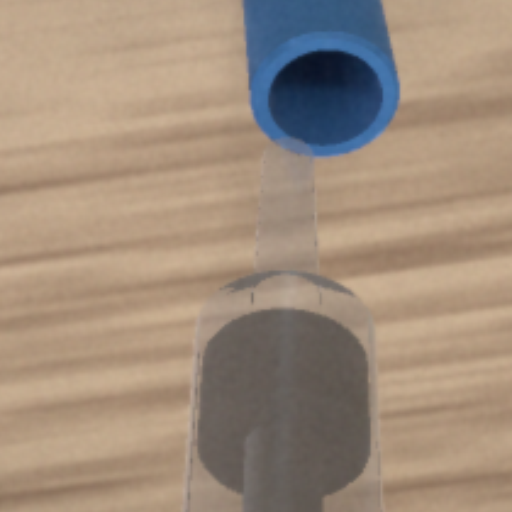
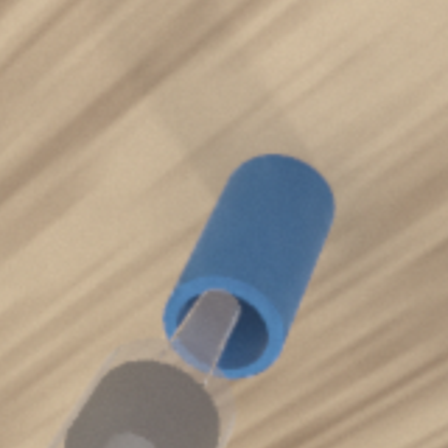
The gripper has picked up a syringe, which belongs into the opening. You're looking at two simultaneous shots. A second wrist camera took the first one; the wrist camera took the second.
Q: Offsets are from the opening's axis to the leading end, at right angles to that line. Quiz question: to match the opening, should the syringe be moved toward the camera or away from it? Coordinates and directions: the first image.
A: Toward it
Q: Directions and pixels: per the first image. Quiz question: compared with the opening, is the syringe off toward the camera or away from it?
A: Away from it
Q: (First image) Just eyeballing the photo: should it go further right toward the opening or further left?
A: It should go further right.
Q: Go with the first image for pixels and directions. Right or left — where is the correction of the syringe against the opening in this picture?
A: Right
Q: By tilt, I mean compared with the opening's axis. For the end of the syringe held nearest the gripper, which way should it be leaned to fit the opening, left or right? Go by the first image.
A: right
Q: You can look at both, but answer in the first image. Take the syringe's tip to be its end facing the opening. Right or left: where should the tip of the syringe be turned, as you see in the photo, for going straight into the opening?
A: left
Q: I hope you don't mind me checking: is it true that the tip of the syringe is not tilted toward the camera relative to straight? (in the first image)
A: No
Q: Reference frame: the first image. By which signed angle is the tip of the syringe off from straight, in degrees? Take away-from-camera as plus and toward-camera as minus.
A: -5°
